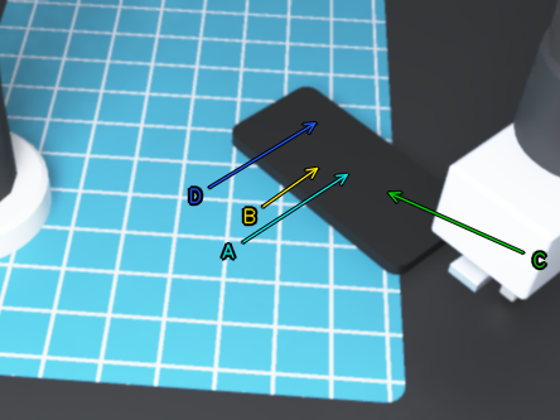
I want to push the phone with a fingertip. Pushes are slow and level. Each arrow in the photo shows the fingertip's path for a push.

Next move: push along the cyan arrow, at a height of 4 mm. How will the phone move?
It slides along with almost no turn.

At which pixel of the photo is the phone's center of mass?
(348, 174)

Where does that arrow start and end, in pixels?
From (243, 242) to (346, 174)
